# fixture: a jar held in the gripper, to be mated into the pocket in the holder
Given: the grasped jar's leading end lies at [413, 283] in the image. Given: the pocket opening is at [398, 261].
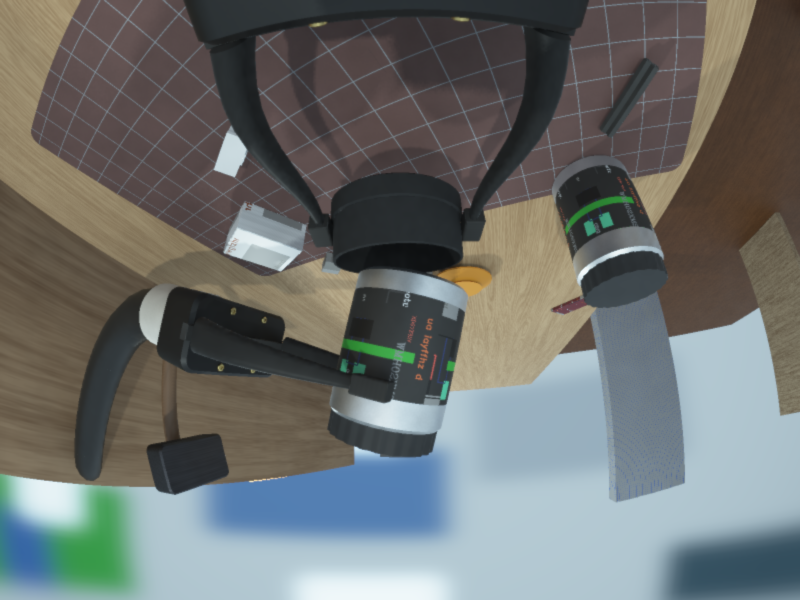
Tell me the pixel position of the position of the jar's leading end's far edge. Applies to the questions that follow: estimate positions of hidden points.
[412, 293]
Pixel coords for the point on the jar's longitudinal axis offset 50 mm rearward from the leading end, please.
[395, 370]
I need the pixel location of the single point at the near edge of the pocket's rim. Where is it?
[395, 243]
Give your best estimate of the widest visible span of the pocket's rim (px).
125 px
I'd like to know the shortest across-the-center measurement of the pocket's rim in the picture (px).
32 px
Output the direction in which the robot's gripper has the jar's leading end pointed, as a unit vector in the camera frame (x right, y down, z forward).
[0.21, -0.96, 0.16]
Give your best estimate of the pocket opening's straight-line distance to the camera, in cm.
17.5 cm
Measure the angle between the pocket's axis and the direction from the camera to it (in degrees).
76°
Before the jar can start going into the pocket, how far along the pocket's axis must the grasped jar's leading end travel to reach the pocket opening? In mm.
9.2 mm
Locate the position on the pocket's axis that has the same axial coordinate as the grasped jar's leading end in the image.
[398, 279]
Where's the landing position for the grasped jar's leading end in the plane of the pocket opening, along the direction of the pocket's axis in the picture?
[413, 267]
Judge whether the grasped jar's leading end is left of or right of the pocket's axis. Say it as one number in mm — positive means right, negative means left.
+8.0
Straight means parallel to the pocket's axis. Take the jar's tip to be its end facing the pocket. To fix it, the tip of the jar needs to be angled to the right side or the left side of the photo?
It needs to be angled to the left side.
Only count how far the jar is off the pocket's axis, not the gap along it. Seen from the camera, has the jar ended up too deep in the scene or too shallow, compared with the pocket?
Too deep
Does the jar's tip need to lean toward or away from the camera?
It needs to lean toward the camera.
